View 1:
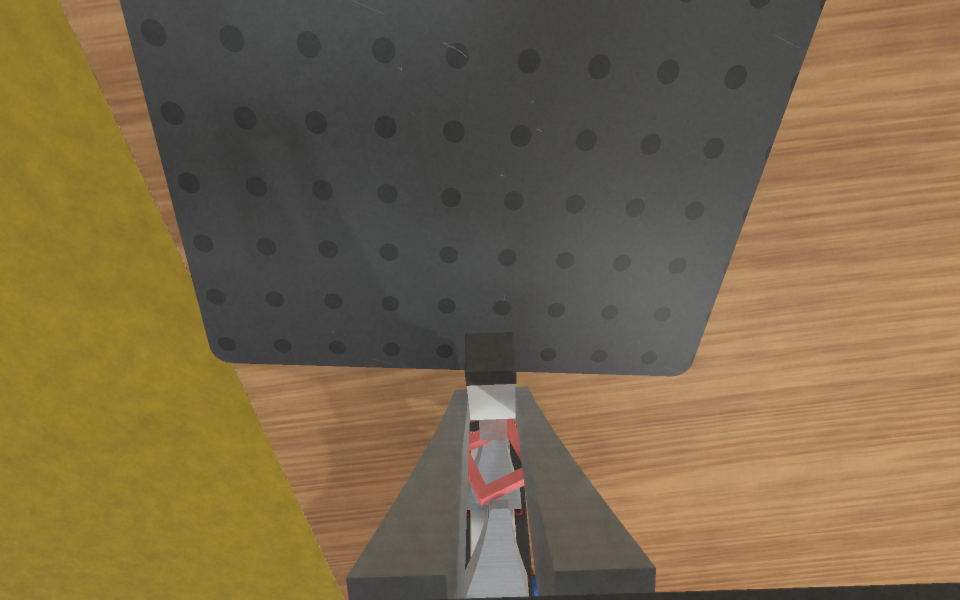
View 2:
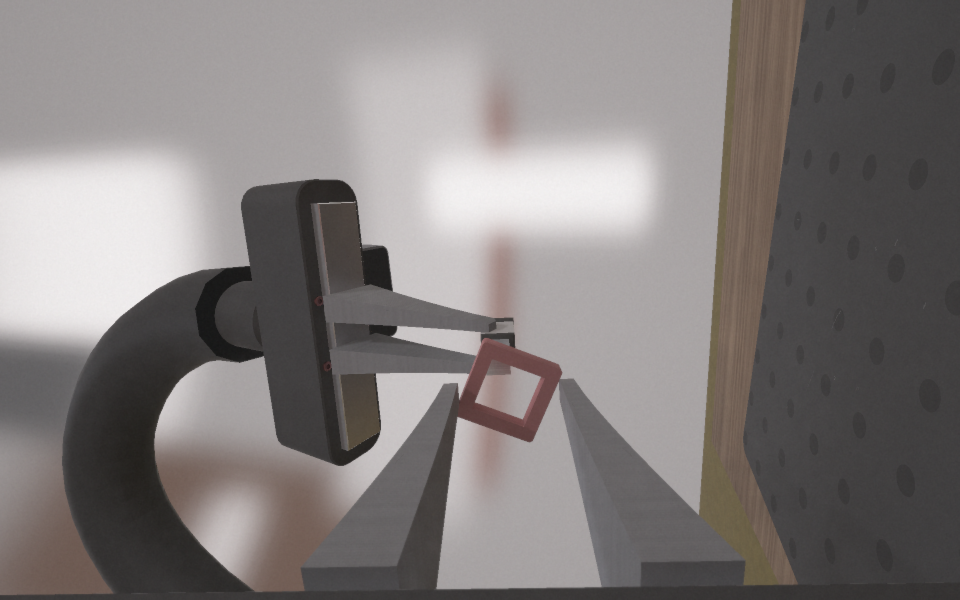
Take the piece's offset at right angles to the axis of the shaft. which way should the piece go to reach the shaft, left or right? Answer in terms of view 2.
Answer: left
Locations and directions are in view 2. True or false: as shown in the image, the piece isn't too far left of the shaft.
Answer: True
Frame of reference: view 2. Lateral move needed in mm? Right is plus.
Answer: -3.2 mm
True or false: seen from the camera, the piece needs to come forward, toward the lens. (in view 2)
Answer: False
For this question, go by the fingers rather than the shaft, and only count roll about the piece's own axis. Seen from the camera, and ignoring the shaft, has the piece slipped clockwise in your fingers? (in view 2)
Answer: Yes
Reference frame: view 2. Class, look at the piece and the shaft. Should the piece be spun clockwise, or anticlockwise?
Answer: anticlockwise
